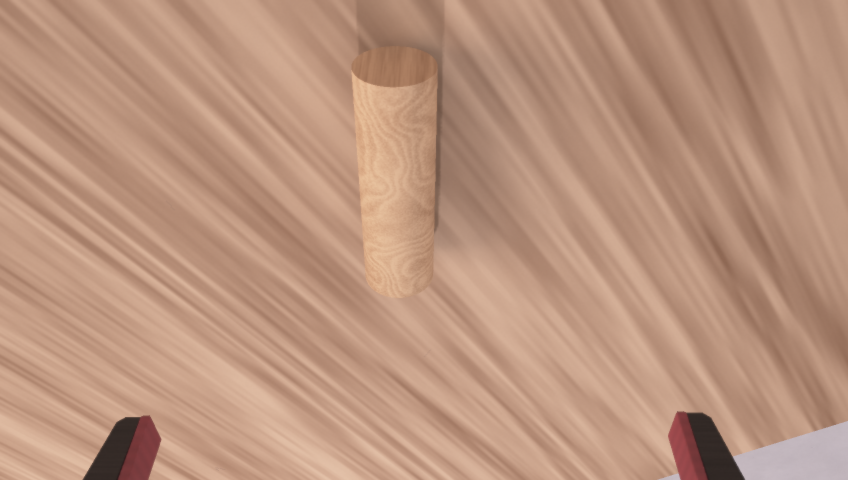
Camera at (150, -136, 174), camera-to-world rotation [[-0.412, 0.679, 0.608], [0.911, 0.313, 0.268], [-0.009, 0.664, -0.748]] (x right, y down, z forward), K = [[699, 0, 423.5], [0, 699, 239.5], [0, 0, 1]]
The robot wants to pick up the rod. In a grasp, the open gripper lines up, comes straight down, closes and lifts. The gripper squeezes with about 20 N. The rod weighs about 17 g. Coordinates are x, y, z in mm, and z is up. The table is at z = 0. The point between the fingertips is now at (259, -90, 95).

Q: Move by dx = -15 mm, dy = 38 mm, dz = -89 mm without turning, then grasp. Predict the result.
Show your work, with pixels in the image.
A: Open fingertips: (386, 169) and (732, 163)
Their height above the table: 6 mm
Way in: a finger hits the rod at (383, 211).
Answer: A finger hits the rod on the way in.

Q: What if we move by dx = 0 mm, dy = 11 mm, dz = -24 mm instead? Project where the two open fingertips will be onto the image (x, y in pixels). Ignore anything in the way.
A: (237, 348) and (685, 344)

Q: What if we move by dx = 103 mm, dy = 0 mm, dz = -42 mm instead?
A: (138, 476) and (442, 474)

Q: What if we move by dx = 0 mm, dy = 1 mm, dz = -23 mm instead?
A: (194, 338) and (649, 333)

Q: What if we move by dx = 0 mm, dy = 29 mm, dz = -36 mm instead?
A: (318, 329) and (731, 325)
